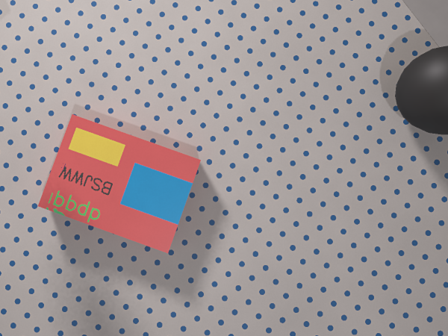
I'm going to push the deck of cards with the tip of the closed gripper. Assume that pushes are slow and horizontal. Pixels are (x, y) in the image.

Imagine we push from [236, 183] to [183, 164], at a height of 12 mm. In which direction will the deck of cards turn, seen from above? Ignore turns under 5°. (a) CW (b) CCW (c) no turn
b
